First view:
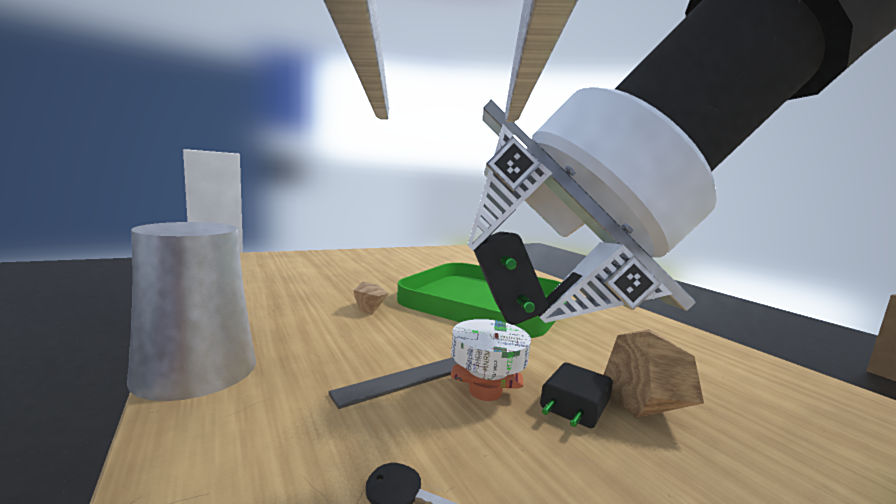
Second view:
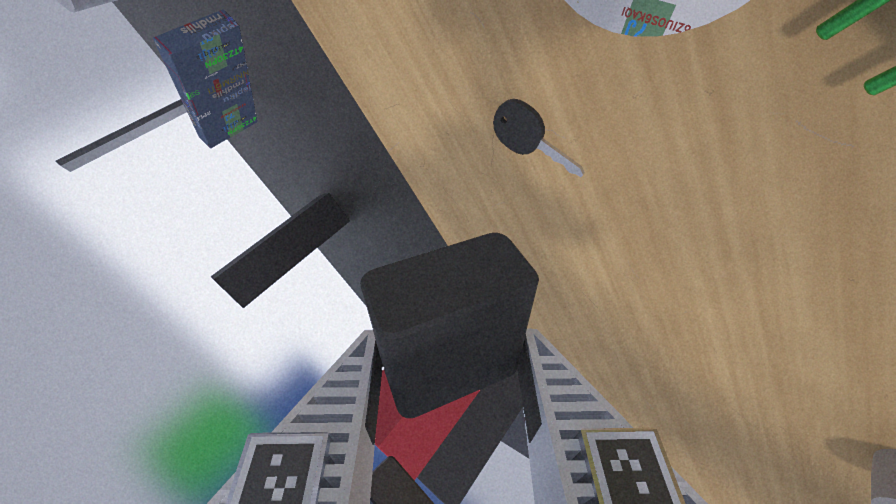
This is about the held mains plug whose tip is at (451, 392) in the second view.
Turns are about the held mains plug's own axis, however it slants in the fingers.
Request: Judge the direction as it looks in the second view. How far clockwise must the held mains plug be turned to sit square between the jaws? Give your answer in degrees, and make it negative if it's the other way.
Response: +22

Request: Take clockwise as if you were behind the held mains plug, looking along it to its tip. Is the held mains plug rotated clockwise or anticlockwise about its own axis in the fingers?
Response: Anticlockwise
